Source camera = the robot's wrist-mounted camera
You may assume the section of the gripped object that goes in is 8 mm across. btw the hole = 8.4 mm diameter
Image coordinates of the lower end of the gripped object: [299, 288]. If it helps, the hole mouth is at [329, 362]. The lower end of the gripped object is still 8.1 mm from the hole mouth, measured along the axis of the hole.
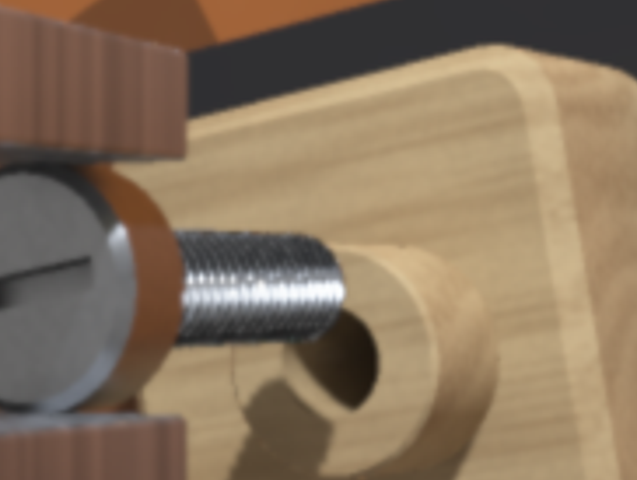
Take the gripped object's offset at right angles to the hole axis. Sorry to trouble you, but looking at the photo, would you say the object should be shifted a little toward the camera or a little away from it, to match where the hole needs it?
away

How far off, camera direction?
2.1 mm too close to the camera.

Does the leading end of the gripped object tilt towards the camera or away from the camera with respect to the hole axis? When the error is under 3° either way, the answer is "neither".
neither

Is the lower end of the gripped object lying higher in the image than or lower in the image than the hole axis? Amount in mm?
Higher, 5.5 mm

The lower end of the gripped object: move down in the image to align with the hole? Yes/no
Yes

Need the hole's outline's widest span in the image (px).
112 px

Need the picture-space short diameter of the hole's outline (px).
98 px

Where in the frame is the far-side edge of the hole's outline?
[281, 363]

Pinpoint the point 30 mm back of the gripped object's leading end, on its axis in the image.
[58, 288]

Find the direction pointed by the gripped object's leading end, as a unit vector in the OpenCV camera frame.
[0.50, 0.00, 0.86]

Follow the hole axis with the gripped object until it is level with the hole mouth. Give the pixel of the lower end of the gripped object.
[352, 288]

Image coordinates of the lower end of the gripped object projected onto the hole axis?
[276, 365]
